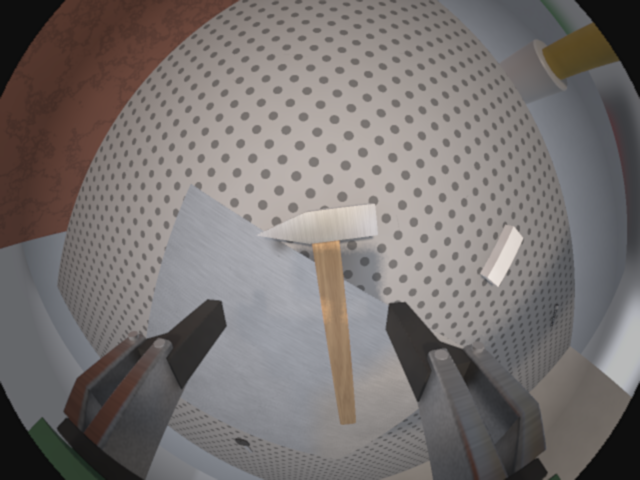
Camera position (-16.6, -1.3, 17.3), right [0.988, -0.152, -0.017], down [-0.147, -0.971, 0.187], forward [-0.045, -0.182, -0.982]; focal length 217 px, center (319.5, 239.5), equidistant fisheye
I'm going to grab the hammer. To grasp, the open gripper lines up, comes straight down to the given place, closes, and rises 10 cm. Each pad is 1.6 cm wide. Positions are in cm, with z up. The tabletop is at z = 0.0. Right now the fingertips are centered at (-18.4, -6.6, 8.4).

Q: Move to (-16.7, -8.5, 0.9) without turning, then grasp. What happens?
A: It's held firmly, and lifts cleanly.

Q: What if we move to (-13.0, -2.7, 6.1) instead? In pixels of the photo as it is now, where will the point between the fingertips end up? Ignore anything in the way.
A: (393, 215)

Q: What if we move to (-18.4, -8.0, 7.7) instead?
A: (308, 332)

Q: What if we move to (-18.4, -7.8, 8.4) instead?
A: (307, 337)

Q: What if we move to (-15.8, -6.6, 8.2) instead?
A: (357, 309)
